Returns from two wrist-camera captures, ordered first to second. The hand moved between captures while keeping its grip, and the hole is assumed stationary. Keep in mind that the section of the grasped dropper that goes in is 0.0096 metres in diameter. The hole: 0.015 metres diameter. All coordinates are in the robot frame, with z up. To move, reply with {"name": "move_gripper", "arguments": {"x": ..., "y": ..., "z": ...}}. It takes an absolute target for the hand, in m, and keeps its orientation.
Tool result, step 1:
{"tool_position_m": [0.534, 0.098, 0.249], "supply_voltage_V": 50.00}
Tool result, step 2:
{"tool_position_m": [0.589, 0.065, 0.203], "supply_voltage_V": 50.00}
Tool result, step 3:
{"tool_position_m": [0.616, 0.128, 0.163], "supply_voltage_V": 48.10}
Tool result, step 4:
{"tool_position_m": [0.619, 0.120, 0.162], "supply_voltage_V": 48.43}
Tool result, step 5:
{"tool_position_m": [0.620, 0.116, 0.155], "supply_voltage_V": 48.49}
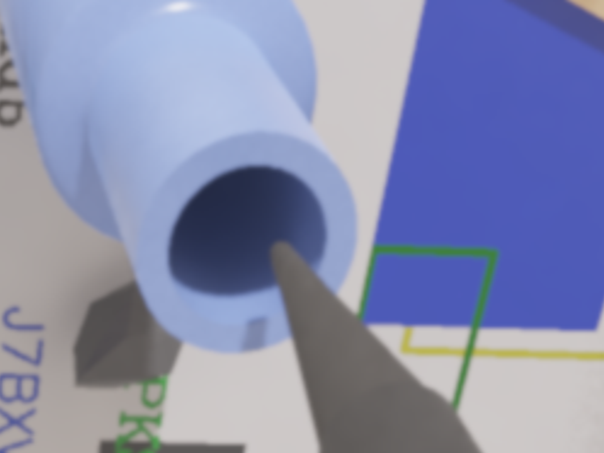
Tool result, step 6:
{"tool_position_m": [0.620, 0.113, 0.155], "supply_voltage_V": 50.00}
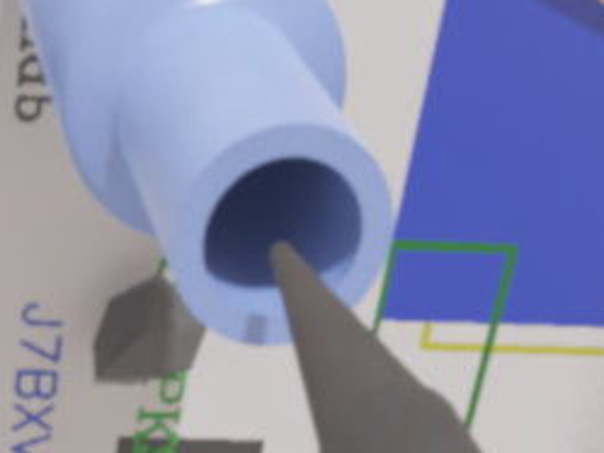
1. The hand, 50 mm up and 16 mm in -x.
{"name": "move_gripper", "arguments": {"x": 0.604, "y": 0.113, "z": 0.205}}
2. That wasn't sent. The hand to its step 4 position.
{"name": "move_gripper", "arguments": {"x": 0.619, "y": 0.120, "z": 0.162}}
